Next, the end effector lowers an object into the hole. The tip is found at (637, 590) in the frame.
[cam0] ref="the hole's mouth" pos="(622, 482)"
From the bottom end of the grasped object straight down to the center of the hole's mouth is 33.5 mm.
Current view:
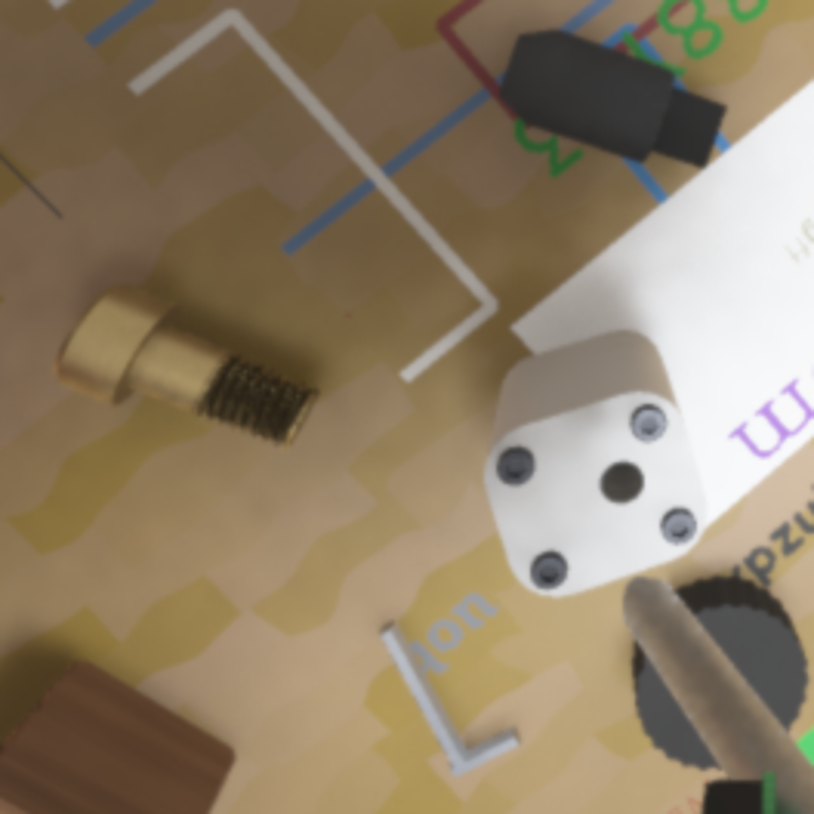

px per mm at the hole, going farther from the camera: 6.0
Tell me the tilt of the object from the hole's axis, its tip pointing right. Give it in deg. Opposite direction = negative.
-16
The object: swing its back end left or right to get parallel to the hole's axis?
left
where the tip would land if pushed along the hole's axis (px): (622, 482)
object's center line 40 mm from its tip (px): (789, 798)
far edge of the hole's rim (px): (625, 503)
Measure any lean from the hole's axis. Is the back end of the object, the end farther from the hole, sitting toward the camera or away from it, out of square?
Away from it
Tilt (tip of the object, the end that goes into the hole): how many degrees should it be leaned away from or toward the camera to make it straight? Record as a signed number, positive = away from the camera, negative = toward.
2°
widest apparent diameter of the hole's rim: 46 px
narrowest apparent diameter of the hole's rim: 42 px
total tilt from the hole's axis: 16°
